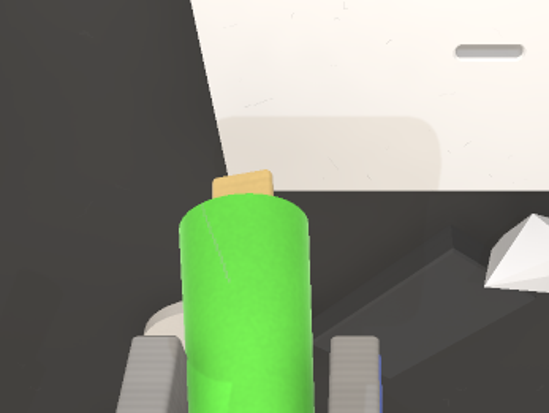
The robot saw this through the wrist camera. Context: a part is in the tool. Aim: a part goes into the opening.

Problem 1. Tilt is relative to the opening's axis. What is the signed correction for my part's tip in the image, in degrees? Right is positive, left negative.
7°
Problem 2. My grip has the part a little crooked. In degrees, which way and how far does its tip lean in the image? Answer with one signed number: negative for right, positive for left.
7°
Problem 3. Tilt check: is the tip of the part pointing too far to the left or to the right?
left
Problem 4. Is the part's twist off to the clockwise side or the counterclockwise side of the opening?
counterclockwise
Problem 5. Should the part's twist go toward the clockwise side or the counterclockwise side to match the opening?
clockwise
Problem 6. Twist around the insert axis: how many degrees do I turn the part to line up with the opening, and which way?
8°, clockwise
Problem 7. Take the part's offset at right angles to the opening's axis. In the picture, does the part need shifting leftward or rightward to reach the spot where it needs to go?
It needs shifting rightward.
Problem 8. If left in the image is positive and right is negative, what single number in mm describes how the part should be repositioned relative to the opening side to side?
-39.1 mm
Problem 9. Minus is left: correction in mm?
39.1 mm
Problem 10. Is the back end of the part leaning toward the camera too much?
No
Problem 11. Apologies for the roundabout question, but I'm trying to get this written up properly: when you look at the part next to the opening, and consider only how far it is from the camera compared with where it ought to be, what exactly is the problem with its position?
It's too far from the camera
